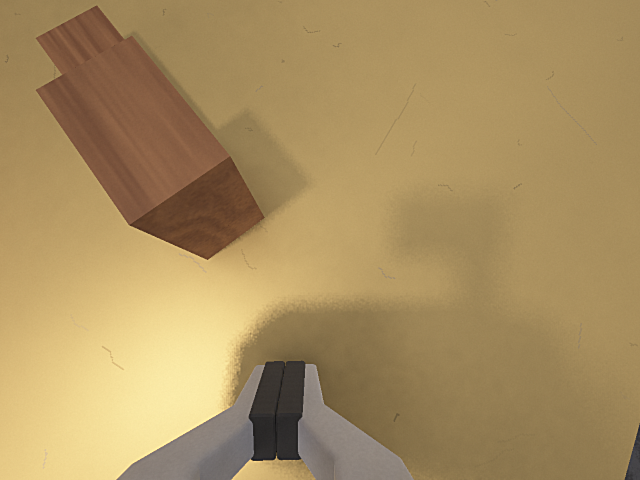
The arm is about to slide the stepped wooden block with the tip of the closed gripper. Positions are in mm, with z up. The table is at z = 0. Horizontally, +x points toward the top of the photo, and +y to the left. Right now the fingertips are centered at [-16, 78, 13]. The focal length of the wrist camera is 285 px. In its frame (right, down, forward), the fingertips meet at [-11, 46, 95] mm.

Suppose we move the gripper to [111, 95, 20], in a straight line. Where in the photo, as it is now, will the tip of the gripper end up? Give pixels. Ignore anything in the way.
[249, 49]

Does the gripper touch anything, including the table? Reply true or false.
true

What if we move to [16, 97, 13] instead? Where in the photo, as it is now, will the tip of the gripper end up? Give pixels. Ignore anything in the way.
[233, 280]

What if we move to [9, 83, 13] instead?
[272, 301]

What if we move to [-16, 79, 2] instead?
[284, 371]
